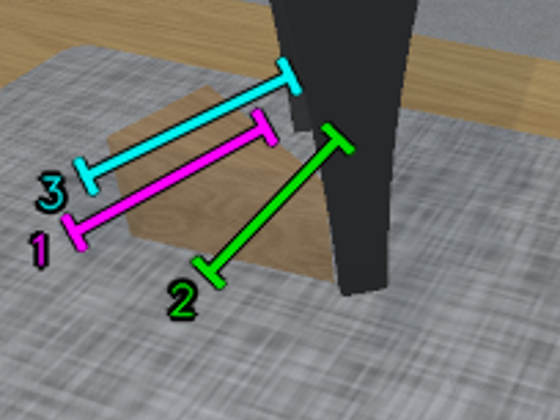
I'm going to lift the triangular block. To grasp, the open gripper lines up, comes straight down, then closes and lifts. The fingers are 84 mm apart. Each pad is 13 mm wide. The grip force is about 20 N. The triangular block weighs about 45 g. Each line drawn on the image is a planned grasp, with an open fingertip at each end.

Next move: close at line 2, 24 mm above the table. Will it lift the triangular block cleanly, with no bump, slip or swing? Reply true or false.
true
